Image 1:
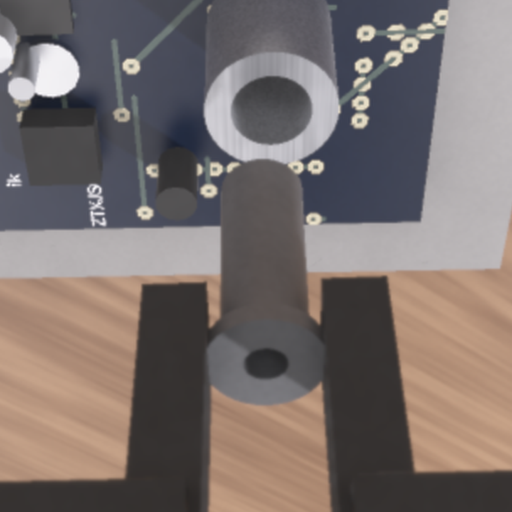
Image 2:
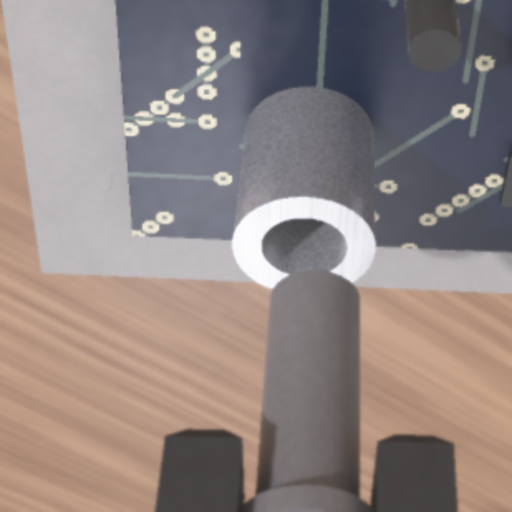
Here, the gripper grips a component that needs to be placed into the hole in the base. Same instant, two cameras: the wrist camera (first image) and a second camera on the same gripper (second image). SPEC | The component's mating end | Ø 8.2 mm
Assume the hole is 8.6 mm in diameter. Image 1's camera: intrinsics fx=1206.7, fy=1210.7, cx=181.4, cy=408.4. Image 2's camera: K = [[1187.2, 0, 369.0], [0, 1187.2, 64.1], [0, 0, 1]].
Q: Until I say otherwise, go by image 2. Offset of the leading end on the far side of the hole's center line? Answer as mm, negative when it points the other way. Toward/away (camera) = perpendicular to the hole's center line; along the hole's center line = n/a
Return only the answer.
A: -3.2
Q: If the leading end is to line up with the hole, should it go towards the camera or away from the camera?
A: Away
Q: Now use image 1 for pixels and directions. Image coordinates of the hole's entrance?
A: (271, 111)
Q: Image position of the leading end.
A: (261, 191)
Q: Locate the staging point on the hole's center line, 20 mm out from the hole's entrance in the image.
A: (276, 238)
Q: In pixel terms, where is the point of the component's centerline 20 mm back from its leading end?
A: (265, 332)
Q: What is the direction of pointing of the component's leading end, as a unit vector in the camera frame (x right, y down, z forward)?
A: [0.03, -0.75, 0.66]
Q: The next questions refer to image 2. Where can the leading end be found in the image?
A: (315, 300)
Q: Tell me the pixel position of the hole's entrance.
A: (304, 247)
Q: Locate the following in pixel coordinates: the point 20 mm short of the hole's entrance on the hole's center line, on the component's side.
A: (295, 423)
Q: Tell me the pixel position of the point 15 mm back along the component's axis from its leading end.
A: (309, 445)
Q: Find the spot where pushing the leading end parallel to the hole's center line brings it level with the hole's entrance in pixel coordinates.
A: (317, 225)
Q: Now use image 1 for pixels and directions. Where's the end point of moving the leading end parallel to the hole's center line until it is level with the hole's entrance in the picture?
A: (260, 136)
